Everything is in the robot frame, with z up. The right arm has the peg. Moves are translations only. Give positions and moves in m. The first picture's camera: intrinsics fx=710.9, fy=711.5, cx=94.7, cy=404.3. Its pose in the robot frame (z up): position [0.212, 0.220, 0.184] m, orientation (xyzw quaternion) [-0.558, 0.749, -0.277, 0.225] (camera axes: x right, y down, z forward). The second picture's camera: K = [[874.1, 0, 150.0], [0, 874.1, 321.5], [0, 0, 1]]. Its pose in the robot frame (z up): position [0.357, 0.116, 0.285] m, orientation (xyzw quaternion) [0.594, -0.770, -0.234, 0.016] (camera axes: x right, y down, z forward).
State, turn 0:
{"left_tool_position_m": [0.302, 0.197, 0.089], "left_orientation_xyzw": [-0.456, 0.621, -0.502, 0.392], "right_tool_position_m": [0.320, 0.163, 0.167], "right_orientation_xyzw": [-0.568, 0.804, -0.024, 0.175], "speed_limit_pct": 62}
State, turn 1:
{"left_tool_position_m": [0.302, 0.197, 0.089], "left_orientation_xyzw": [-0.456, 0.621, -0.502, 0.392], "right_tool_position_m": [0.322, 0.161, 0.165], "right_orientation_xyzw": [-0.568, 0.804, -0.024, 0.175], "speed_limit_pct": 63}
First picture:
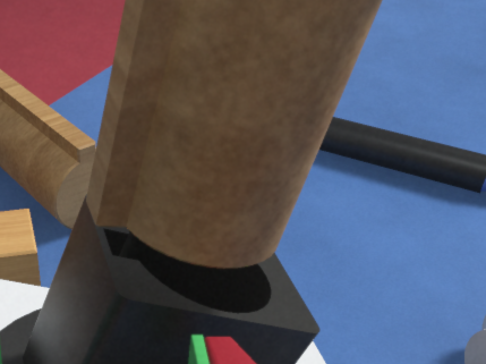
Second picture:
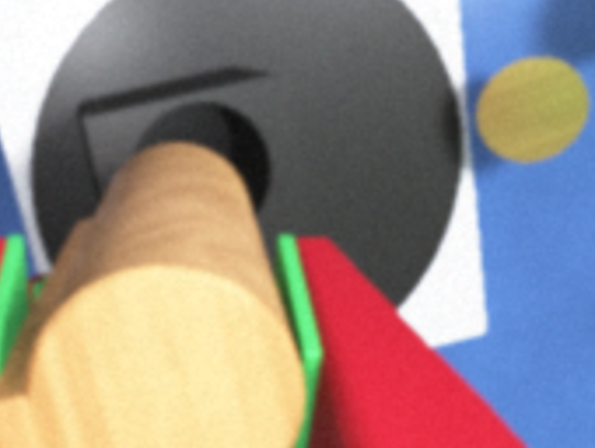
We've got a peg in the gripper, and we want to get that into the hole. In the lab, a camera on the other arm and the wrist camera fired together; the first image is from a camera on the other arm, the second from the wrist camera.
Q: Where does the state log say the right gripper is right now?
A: [0.322, 0.161, 0.165]

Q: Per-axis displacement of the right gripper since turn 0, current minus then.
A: [0.002, -0.002, -0.002]

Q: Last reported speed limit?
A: 63%
